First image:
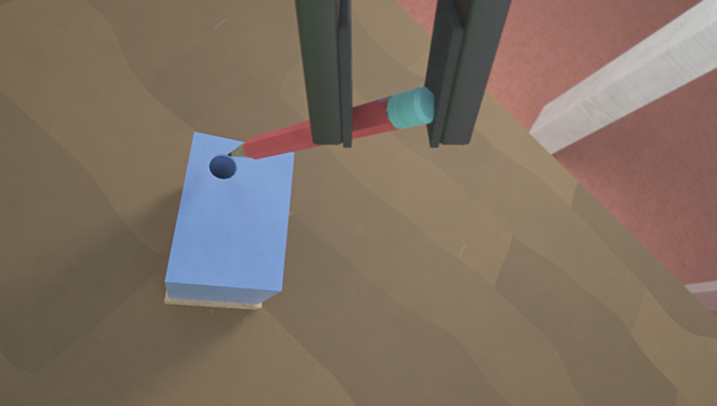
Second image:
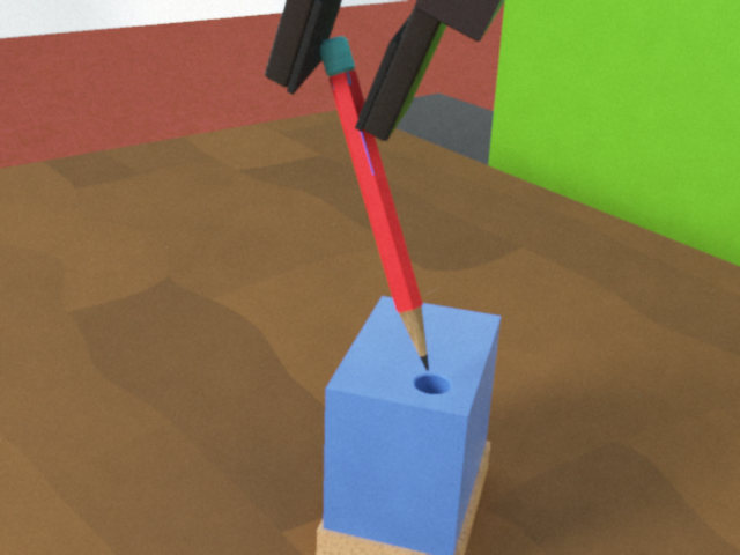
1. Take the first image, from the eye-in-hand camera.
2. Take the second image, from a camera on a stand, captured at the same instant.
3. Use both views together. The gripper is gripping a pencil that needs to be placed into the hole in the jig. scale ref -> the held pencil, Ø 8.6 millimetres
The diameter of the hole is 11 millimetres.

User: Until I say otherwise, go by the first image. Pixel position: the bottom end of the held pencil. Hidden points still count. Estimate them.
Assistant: x=228, y=154

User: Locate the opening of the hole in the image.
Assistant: x=222, y=166

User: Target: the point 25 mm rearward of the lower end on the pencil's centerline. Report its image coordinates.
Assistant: x=259, y=147

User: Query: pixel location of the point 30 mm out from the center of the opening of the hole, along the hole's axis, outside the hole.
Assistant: x=230, y=133

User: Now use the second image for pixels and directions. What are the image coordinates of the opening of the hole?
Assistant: x=432, y=383

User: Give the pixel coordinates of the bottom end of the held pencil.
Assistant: x=427, y=370

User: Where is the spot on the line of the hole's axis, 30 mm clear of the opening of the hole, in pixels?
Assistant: x=439, y=296

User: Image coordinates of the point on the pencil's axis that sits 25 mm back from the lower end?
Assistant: x=405, y=291

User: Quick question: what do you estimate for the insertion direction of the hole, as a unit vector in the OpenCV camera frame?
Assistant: [-0.04, 0.89, 0.45]

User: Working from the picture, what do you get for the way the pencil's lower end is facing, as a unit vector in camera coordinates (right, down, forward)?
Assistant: [0.28, 0.95, 0.13]

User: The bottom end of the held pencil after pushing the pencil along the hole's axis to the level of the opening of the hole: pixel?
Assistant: x=426, y=387

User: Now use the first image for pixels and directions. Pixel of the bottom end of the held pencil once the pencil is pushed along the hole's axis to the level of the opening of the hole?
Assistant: x=226, y=161

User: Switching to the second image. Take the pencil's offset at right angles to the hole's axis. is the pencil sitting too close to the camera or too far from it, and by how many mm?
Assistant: too close to the camera, 2.7 mm

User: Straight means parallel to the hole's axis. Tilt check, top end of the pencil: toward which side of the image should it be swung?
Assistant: Right

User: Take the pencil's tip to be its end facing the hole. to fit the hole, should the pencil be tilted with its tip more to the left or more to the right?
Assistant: left

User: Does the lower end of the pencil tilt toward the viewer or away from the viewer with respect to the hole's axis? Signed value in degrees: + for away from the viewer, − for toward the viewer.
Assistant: -17

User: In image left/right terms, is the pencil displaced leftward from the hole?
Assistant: Yes
